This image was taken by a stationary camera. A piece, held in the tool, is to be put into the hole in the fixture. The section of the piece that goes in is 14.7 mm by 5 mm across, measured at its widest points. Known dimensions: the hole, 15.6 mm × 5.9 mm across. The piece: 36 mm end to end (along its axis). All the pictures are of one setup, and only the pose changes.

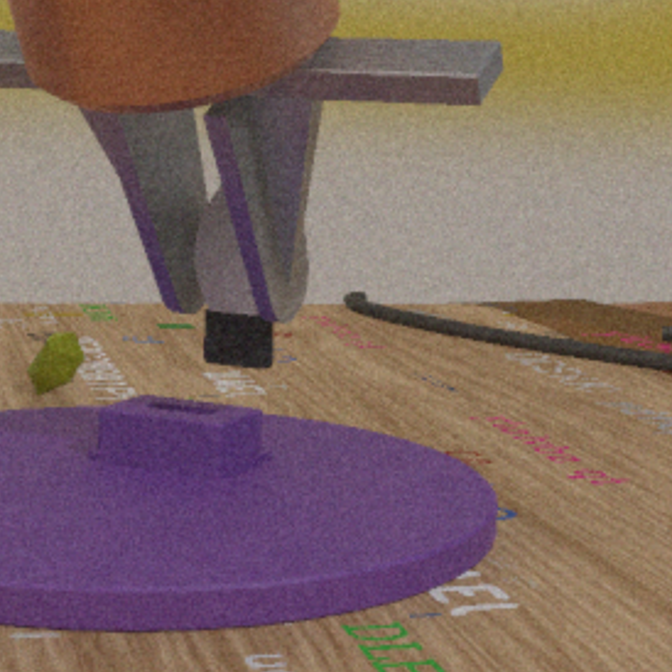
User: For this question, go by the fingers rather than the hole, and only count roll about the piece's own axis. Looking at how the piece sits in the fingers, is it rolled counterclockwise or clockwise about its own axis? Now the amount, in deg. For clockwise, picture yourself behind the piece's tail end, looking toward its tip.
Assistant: 0 degrees
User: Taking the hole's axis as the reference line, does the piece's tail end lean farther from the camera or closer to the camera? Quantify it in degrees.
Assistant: 2 degrees closer
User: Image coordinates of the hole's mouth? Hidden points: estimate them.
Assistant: (181, 408)
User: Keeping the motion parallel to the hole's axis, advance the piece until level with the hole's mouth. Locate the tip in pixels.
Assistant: (236, 415)
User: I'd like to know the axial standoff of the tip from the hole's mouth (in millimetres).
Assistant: 10.7

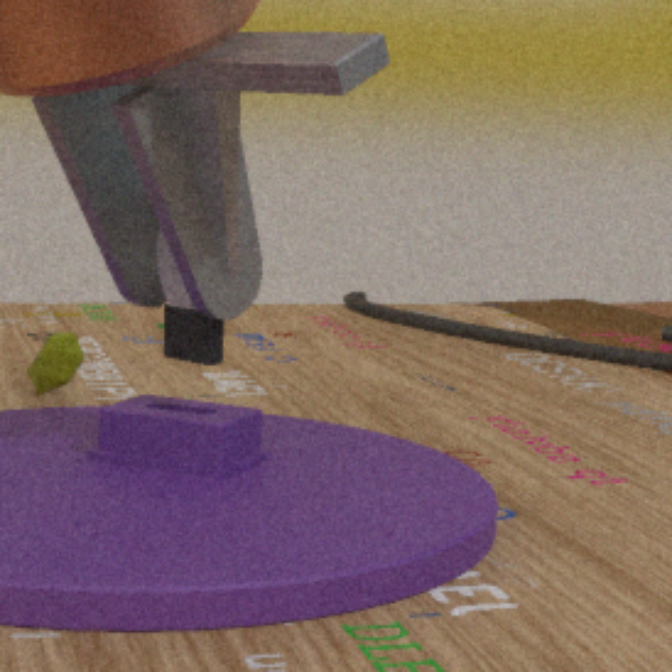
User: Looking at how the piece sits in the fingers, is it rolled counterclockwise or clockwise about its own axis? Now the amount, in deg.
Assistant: 2 degrees clockwise
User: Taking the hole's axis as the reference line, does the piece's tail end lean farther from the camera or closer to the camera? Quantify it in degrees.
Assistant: 0 degrees
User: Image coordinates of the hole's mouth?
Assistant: (181, 408)
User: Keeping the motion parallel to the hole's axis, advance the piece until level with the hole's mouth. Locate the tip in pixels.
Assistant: (191, 409)
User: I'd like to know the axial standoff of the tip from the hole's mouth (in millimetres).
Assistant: 10.4

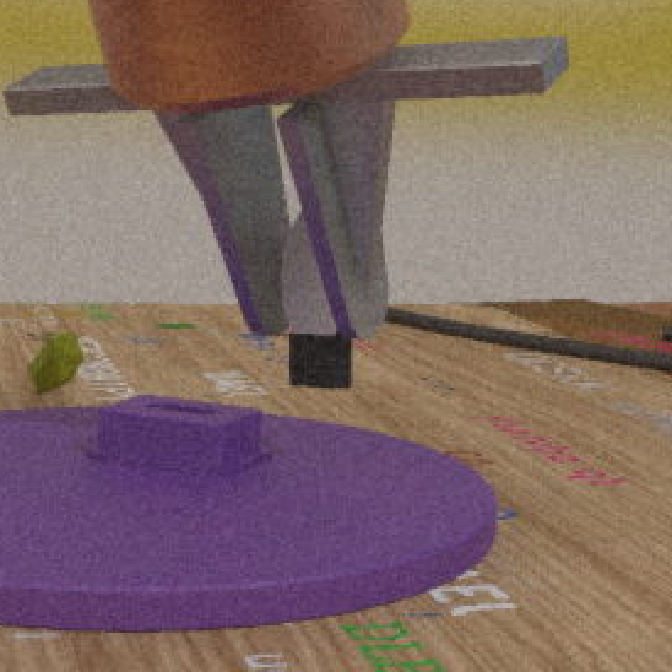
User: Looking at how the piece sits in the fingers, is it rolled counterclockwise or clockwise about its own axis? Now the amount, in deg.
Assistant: 12 degrees clockwise
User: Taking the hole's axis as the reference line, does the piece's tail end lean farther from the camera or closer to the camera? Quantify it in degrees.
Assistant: 5 degrees farther
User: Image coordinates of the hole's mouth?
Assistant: (181, 408)
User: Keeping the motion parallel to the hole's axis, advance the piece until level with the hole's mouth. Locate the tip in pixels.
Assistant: (318, 418)
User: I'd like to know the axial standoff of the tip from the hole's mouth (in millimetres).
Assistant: 6.6

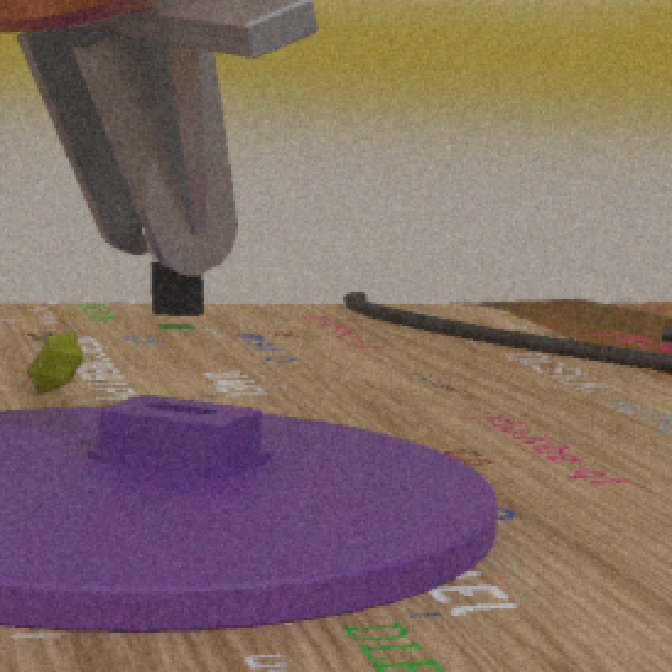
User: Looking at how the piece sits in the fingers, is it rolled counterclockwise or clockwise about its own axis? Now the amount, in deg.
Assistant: 0 degrees
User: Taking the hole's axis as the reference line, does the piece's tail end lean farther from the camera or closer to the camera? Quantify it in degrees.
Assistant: 5 degrees farther
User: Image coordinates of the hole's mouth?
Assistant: (181, 408)
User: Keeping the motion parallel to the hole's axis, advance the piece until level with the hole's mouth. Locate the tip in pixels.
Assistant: (175, 409)
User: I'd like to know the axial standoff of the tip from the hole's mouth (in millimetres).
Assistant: 19.6

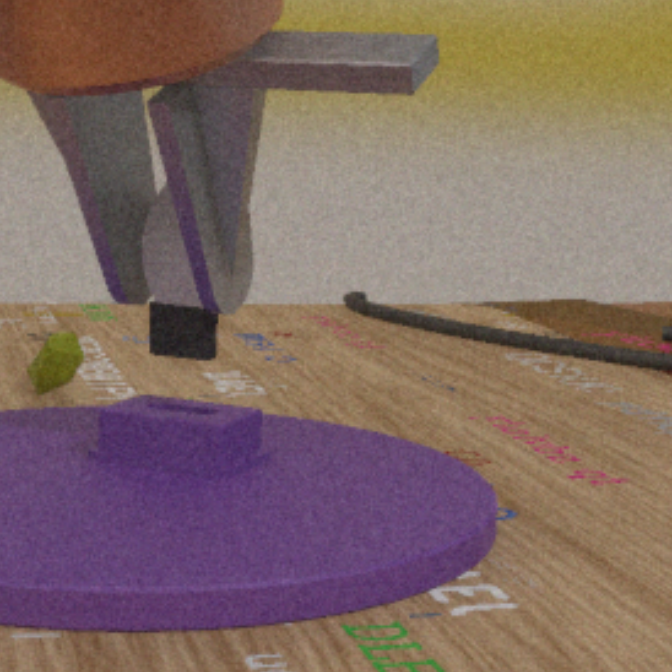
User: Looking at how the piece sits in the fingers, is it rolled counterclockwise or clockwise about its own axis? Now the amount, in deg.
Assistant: 0 degrees
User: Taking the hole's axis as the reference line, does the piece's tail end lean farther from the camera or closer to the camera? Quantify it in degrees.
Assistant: 0 degrees
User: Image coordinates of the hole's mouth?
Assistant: (181, 408)
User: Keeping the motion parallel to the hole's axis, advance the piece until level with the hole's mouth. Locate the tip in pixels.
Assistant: (181, 408)
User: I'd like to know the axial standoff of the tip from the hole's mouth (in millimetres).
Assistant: 11.0

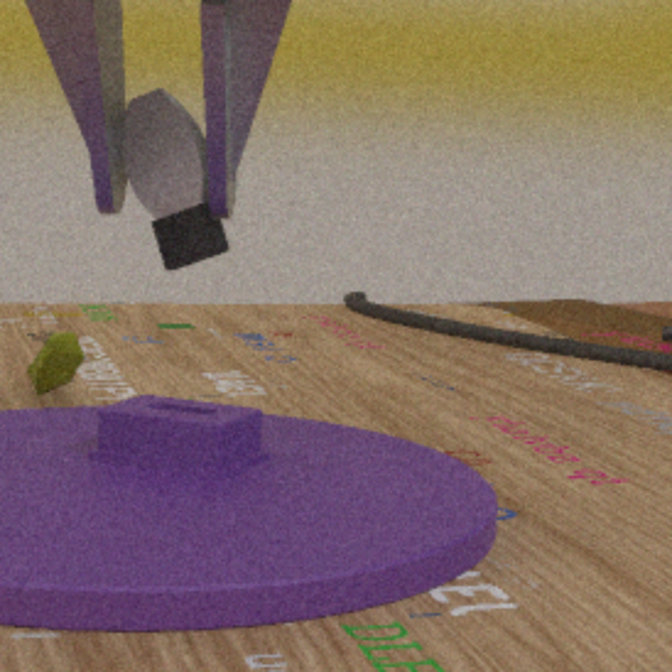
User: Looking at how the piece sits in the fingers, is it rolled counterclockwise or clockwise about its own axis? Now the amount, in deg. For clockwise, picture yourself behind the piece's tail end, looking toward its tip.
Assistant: 19 degrees clockwise
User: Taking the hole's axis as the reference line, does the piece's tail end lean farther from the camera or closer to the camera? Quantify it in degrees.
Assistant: 11 degrees farther
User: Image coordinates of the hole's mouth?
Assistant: (181, 408)
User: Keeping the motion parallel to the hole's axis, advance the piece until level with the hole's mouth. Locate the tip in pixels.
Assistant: (194, 403)
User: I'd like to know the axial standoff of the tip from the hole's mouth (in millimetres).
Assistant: 30.0

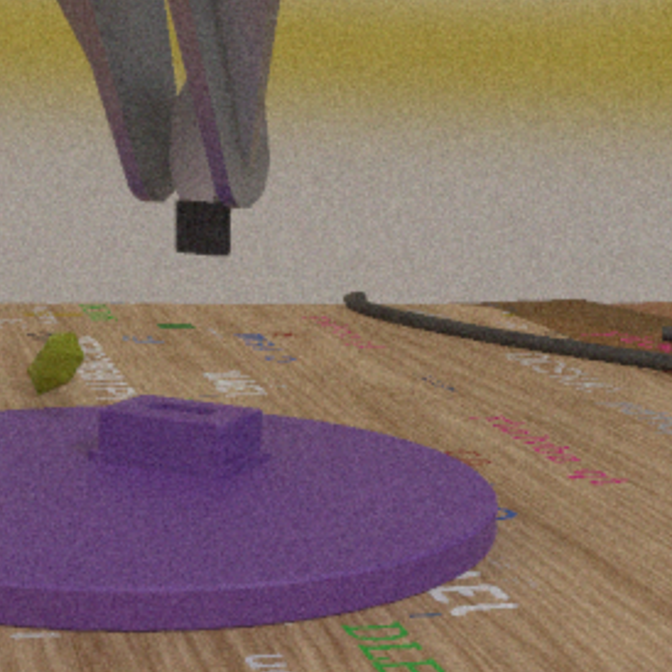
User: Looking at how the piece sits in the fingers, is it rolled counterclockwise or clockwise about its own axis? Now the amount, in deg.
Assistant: 25 degrees clockwise
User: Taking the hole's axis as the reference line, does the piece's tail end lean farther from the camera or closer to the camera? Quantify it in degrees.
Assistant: 2 degrees farther
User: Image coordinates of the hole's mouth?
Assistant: (181, 408)
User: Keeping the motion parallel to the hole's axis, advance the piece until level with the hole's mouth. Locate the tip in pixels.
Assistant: (197, 410)
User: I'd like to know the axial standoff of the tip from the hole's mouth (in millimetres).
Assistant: 32.3

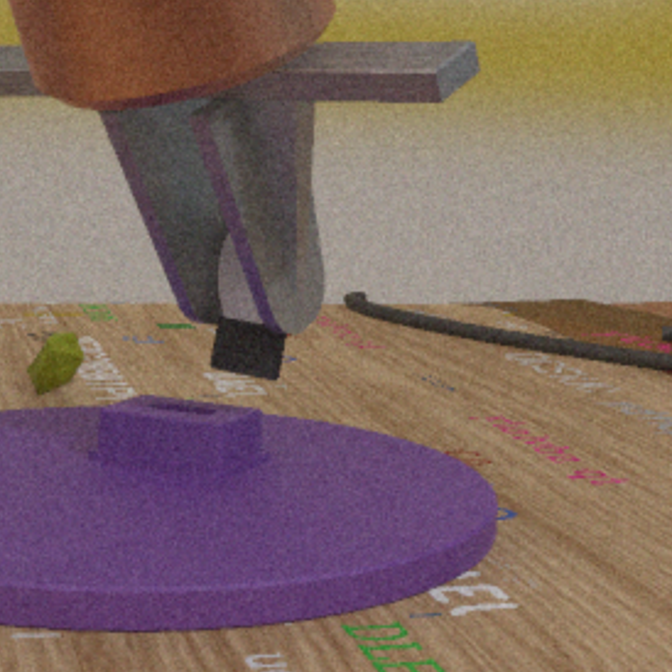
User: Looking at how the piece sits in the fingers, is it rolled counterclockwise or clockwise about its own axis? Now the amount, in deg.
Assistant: 15 degrees counterclockwise
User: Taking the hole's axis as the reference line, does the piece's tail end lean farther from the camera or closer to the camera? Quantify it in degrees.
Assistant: 8 degrees farther
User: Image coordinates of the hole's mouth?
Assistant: (181, 408)
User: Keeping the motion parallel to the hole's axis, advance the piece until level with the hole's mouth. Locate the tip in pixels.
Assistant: (242, 416)
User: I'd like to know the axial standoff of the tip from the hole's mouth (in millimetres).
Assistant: 8.7
